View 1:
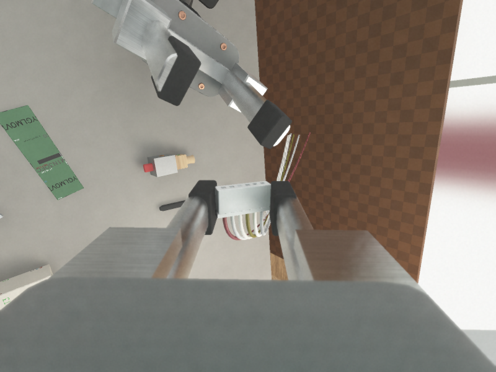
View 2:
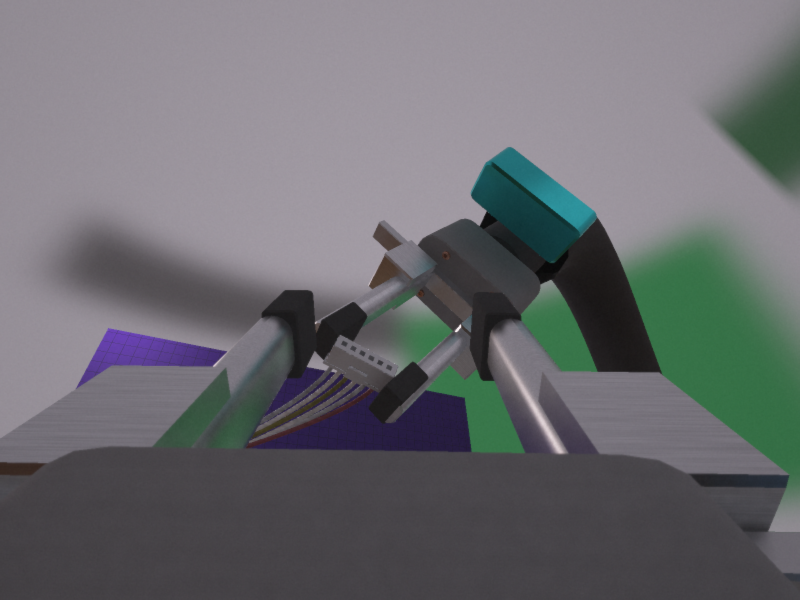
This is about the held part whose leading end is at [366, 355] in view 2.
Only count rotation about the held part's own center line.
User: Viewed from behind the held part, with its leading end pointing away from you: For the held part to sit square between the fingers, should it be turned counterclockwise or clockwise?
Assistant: counterclockwise
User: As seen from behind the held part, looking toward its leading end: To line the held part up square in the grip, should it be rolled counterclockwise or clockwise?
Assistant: counterclockwise
